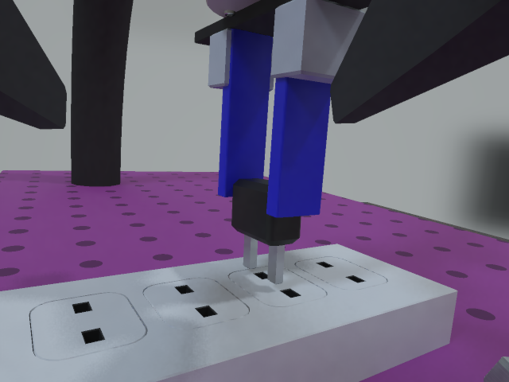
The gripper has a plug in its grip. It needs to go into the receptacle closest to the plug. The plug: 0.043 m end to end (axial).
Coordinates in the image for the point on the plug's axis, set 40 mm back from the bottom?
(265, 189)
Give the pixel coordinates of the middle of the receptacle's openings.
(275, 283)
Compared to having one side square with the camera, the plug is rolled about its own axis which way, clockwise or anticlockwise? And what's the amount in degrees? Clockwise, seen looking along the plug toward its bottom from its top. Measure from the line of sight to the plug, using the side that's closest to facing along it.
Anticlockwise, 33.3°
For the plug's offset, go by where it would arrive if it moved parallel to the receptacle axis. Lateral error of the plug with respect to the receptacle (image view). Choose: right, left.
Left
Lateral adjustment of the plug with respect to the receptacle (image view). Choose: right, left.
Right
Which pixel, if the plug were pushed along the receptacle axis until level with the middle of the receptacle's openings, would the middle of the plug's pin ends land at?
(261, 280)
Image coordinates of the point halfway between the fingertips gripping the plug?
(264, 203)
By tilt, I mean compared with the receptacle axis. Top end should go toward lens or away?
toward
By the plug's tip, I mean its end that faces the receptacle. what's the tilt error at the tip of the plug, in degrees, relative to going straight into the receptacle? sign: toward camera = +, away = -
+1.8°
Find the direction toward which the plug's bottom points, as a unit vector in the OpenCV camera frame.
[-0.04, 0.99, 0.13]
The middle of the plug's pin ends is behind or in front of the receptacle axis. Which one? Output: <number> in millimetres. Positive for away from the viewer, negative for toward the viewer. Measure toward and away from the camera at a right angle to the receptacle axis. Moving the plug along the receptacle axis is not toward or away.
2.3
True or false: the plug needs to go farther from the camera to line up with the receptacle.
False
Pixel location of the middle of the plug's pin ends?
(261, 274)
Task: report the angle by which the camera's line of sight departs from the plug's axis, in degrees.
70.8°
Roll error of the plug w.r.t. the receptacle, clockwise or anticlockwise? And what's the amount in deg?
Clockwise, 1.3°
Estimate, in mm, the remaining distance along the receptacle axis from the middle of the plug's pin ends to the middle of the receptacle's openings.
3.1 mm
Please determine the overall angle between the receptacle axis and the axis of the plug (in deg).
2.2°
